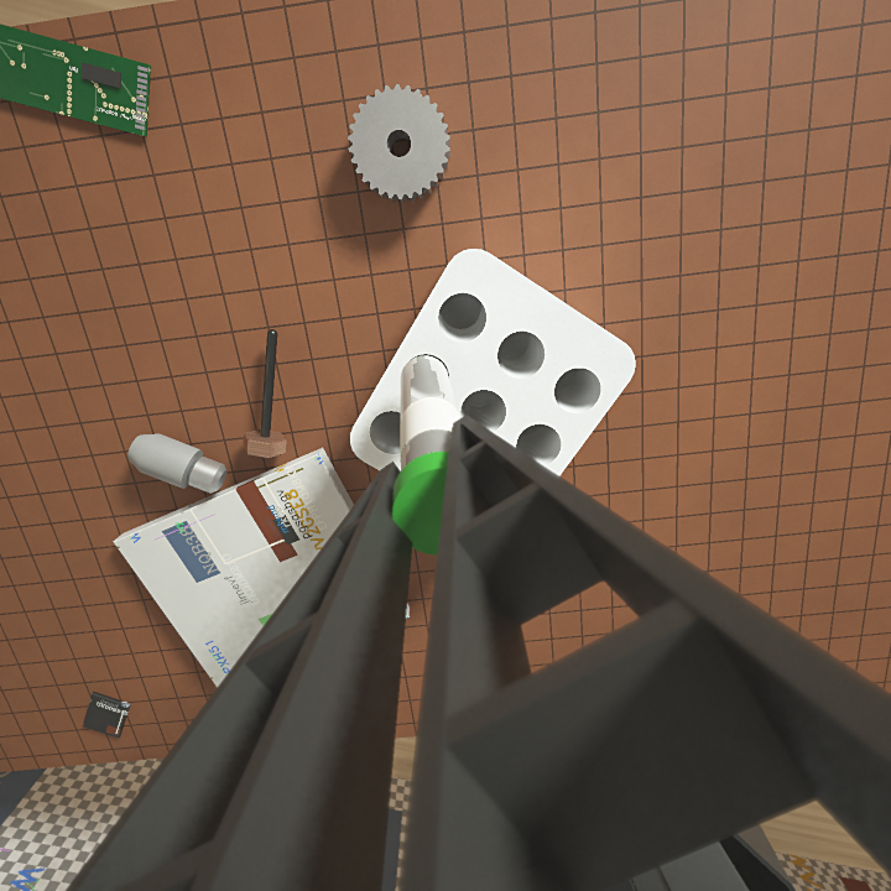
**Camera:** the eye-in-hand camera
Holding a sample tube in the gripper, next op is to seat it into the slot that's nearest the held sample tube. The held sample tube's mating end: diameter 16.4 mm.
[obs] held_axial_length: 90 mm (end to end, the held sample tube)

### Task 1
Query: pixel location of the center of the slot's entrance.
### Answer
(426, 377)
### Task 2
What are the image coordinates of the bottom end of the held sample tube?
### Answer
(424, 378)
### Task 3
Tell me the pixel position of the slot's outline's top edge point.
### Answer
(425, 354)
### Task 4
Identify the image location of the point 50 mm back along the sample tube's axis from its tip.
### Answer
(432, 433)
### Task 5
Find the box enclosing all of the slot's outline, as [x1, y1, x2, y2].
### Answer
[402, 354, 449, 399]
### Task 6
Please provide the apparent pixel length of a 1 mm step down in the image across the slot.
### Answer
2.7
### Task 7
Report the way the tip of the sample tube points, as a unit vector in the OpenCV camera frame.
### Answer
[-0.08, -0.40, 0.91]
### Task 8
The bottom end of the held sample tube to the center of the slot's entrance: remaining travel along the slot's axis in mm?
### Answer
Can't tell exactly from nearly end-on: roughly 8 to 29 mm. A look from the side would settle it.
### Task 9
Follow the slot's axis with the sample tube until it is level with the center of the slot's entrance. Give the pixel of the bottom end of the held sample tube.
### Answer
(425, 371)
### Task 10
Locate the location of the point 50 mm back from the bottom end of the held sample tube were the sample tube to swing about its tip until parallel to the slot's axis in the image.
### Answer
(414, 417)
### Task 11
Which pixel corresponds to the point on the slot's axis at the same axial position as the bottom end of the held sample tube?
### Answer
(424, 383)
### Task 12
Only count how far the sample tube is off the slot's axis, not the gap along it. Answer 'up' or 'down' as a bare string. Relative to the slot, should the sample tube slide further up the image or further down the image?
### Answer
down
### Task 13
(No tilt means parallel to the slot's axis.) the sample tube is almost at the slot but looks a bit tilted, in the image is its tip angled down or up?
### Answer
its tip is angled up.
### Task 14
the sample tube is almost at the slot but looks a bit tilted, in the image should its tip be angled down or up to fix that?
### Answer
its tip should be angled down.
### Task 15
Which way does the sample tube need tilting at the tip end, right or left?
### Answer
Right
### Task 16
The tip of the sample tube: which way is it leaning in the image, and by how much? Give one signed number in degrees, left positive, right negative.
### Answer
5°
